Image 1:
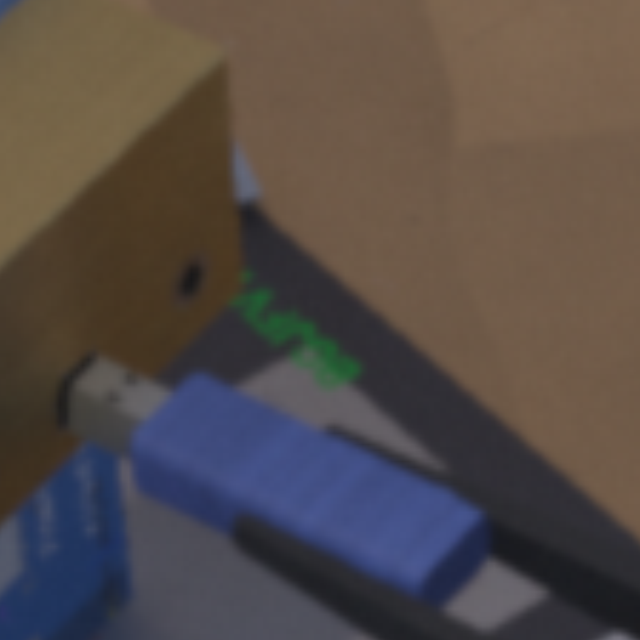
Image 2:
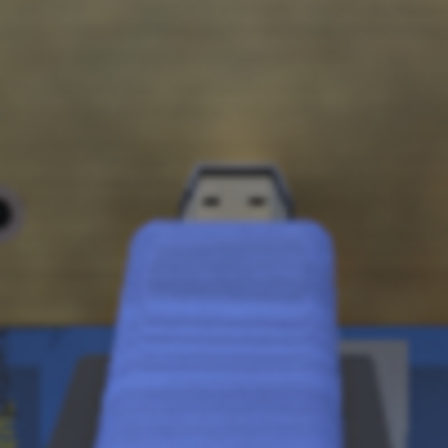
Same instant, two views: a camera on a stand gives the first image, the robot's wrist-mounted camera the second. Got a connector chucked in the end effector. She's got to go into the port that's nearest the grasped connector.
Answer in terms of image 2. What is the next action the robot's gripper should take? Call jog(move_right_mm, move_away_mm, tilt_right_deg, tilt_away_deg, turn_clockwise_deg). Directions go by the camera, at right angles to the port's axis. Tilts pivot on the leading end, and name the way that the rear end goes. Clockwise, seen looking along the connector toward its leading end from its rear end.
jog(0.0, 0.0, 0, 0, 0)
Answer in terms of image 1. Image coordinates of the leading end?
[86, 391]
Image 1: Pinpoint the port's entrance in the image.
[79, 388]
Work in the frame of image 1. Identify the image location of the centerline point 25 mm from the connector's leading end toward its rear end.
[253, 473]
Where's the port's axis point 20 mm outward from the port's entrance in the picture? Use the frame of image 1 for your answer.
[211, 453]
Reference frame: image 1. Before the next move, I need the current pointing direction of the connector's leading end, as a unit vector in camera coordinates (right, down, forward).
[-0.77, -0.44, 0.47]
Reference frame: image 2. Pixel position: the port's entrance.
[236, 213]
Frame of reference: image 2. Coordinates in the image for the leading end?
[235, 218]
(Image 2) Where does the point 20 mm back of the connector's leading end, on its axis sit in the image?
[229, 327]
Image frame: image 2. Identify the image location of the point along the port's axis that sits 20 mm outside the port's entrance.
[229, 320]
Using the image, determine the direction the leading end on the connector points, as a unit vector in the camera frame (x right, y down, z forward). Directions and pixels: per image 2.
[-0.02, -0.24, 0.97]
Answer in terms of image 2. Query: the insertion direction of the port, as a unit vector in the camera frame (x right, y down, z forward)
[-0.02, -0.23, 0.97]
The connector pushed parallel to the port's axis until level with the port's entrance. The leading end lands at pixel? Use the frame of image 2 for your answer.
[236, 212]
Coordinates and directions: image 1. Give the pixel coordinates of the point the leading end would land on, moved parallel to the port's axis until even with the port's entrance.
[79, 387]
